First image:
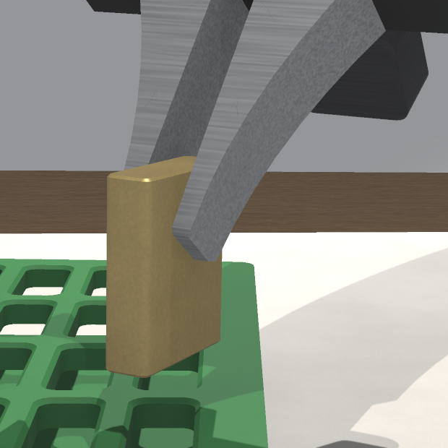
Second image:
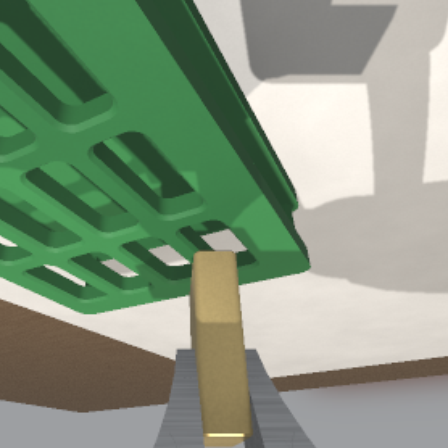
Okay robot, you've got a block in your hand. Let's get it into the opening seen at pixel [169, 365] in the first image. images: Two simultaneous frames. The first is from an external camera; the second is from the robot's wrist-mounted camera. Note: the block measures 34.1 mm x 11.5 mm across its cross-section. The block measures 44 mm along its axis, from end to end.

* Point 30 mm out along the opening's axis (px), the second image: (149, 291)
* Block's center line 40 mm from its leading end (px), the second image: (218, 422)
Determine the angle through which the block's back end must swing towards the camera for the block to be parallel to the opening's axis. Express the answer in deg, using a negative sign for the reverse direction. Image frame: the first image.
0.0
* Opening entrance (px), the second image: (152, 182)
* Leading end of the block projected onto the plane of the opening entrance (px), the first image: (164, 410)
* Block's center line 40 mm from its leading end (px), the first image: (167, 185)
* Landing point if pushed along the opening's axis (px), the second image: (208, 236)
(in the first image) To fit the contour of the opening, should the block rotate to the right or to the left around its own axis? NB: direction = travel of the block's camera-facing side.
Right
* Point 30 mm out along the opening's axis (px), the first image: (171, 252)
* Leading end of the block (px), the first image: (165, 355)
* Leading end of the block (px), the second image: (210, 274)
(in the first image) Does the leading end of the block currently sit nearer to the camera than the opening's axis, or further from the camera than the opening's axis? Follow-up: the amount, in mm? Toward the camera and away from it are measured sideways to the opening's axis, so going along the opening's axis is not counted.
Nearer, 34 mm
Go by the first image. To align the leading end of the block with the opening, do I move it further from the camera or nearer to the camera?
Further
